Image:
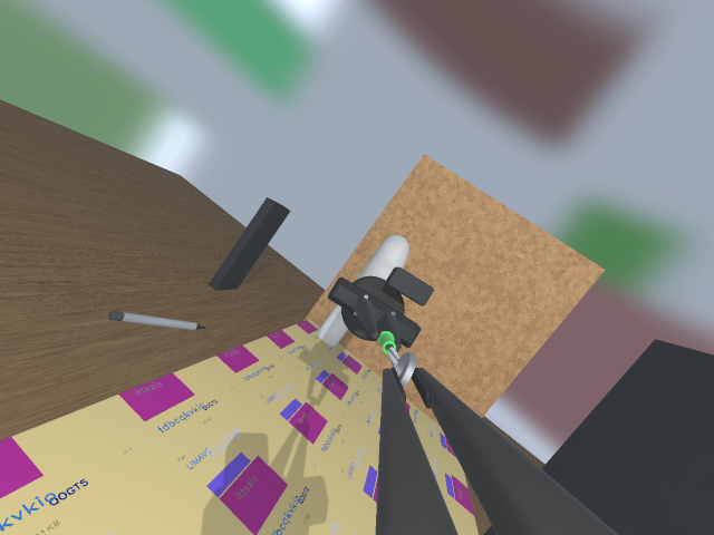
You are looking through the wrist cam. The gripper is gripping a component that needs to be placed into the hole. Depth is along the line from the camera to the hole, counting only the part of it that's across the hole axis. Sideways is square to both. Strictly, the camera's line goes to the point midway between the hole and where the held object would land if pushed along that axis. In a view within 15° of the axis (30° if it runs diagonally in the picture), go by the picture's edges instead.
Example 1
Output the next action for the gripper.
Move the component 3 mm away from the camera. Then push it straight in.

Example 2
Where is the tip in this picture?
(391, 351)

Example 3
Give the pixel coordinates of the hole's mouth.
(389, 348)

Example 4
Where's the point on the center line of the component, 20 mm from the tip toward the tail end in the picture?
(396, 362)

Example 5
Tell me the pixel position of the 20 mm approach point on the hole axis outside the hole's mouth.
(393, 358)

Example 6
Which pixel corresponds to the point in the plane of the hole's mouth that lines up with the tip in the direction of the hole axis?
(388, 343)

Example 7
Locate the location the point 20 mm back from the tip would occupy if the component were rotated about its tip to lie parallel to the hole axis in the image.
(396, 363)

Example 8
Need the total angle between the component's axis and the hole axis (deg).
0
